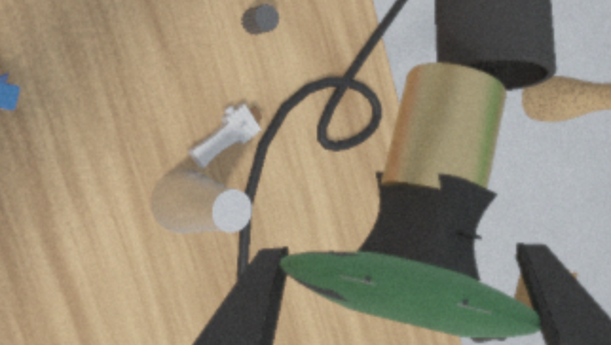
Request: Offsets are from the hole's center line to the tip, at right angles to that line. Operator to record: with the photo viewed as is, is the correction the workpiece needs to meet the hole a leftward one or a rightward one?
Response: Rightward
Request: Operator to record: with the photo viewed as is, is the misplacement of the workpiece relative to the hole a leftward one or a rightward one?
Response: Leftward
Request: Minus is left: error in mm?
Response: -9.3 mm
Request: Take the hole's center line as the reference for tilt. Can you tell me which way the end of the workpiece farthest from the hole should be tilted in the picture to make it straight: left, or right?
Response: Right
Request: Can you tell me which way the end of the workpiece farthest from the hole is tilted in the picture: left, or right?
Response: Left
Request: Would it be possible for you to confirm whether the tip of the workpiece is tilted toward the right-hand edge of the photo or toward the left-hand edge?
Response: It is tilted toward the right-hand edge.
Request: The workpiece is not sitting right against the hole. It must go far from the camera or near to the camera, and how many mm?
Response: Far from the camera, by 12.1 mm.
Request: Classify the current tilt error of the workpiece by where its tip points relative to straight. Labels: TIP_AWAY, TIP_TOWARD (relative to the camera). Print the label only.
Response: TIP_AWAY
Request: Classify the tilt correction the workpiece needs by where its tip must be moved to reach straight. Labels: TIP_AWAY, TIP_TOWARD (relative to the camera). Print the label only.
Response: TIP_TOWARD
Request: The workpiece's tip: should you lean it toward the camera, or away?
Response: toward
